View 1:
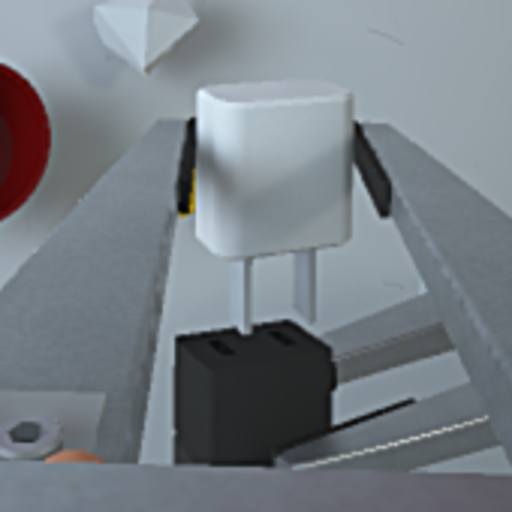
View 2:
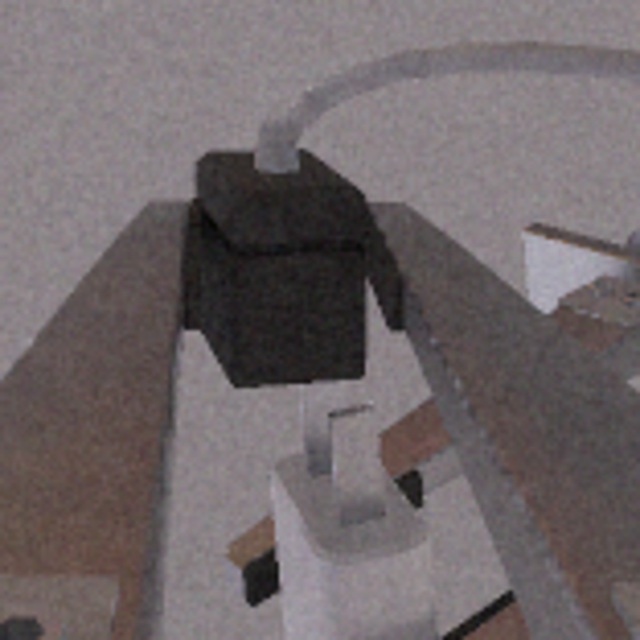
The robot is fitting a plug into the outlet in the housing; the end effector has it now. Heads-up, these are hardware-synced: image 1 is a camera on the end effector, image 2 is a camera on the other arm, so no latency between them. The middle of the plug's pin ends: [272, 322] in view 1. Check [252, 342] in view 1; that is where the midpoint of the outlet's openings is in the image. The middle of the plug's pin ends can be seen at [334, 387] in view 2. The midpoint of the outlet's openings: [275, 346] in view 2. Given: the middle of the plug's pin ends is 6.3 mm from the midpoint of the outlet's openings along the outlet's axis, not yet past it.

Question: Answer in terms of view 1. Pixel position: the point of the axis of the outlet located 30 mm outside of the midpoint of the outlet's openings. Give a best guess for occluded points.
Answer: [252, 177]

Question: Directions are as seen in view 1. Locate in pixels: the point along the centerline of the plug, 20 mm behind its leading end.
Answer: [274, 210]

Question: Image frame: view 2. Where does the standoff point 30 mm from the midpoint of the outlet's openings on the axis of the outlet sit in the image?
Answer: [274, 570]

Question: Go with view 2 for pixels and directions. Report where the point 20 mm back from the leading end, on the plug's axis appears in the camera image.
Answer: [347, 529]

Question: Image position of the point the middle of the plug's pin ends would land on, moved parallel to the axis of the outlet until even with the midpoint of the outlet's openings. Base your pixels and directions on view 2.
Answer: [334, 341]

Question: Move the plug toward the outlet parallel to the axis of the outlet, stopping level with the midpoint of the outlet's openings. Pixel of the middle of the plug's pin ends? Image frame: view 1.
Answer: [272, 359]

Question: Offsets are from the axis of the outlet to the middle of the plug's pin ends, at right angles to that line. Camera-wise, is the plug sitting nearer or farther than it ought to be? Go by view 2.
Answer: farther

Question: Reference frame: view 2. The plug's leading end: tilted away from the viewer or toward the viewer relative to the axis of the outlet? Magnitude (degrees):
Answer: toward, 4.3 degrees

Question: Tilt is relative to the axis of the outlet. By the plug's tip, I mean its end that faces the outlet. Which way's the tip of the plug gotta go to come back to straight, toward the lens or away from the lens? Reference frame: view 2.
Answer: Away

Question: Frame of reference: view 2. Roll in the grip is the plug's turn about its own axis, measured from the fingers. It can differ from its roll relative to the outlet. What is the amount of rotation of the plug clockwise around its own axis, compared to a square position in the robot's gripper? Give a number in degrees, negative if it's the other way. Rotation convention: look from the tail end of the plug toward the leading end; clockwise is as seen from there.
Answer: -22.4

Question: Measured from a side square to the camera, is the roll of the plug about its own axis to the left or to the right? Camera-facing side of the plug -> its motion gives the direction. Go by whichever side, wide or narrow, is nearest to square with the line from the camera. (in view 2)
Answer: right

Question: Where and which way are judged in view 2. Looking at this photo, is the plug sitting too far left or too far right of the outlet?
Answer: It's sitting too far right.

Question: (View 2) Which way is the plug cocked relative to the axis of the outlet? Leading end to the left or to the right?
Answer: left

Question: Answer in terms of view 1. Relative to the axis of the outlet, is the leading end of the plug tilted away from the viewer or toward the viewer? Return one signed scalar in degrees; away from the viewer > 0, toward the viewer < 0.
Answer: 7.0
